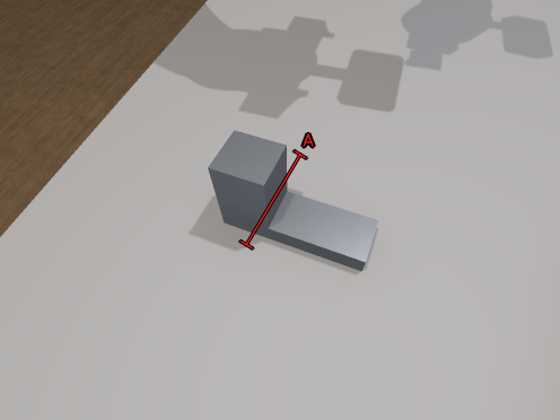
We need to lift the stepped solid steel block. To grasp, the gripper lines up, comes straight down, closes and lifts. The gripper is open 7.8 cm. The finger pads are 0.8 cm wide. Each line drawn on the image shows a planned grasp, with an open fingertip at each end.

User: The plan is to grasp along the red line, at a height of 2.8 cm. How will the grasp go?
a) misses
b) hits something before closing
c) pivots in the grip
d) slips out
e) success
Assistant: e
